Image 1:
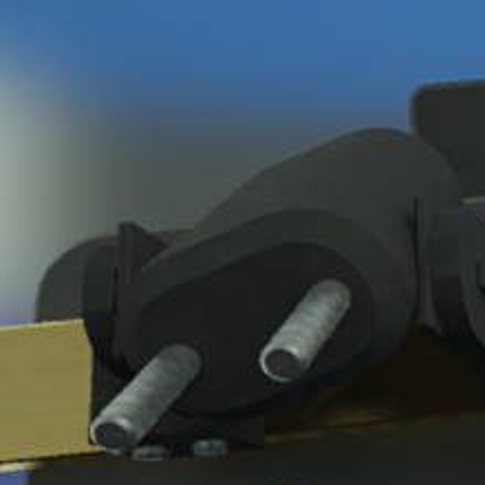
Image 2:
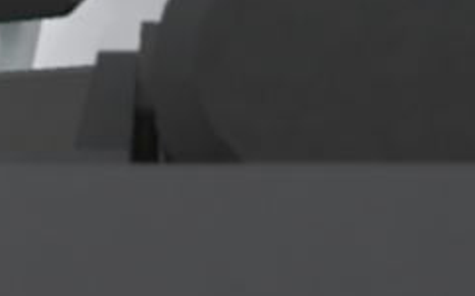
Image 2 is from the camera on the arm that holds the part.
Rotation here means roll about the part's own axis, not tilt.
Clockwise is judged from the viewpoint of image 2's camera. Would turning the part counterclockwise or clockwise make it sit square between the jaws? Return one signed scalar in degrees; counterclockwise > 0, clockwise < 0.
19
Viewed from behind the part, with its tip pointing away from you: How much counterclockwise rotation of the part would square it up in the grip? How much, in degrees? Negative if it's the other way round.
19
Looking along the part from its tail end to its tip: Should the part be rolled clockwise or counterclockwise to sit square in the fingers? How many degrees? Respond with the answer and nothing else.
19° counterclockwise
